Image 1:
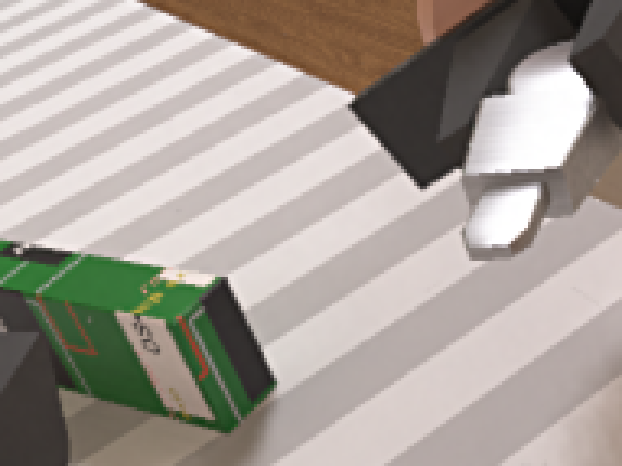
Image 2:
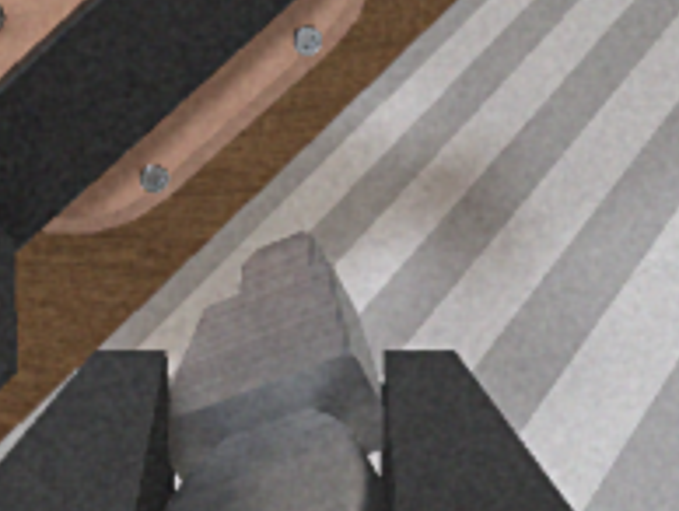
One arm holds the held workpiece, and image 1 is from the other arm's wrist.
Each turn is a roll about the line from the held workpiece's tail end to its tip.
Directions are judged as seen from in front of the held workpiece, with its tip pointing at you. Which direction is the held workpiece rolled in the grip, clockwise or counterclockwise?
Clockwise

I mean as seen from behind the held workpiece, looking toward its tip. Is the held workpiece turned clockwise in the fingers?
No
